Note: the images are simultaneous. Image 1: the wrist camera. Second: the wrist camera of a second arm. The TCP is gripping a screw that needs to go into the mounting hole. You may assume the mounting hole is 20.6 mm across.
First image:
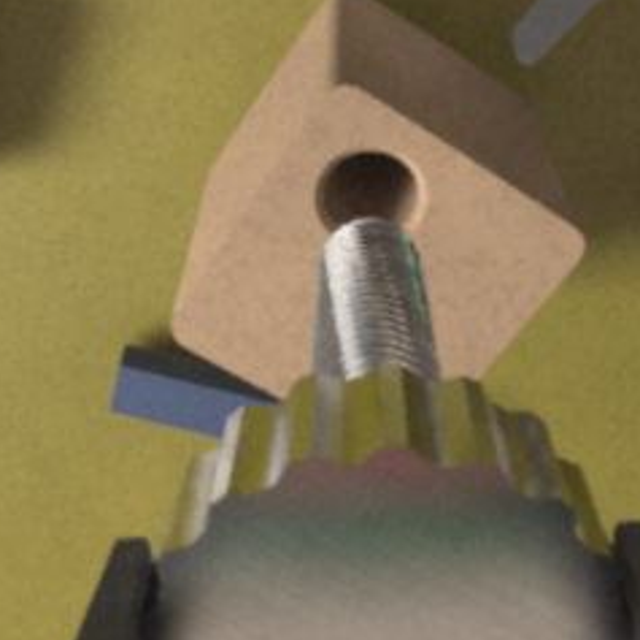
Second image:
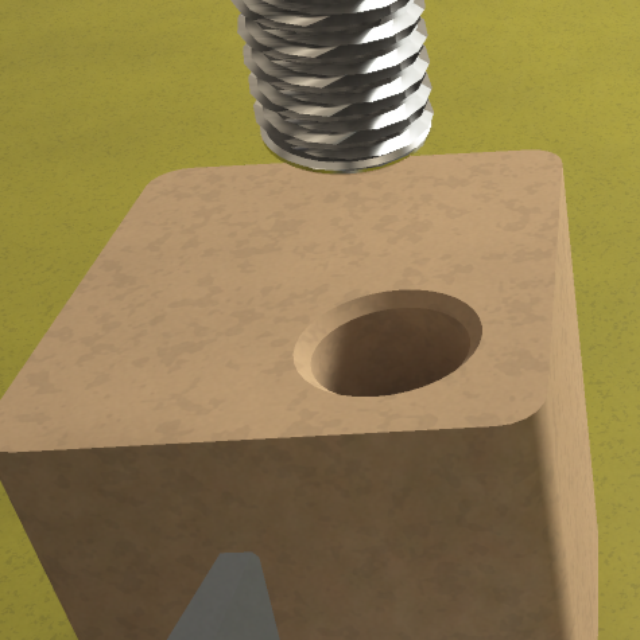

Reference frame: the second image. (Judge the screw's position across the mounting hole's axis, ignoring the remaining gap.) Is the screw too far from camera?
Yes

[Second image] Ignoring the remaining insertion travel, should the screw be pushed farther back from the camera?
No.

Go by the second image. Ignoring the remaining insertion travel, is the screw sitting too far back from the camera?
Yes.

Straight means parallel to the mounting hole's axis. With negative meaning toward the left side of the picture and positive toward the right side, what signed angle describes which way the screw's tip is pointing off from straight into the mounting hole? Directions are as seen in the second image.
-4°

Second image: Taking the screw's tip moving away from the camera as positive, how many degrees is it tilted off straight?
9°

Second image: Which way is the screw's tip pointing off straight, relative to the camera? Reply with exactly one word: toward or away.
away
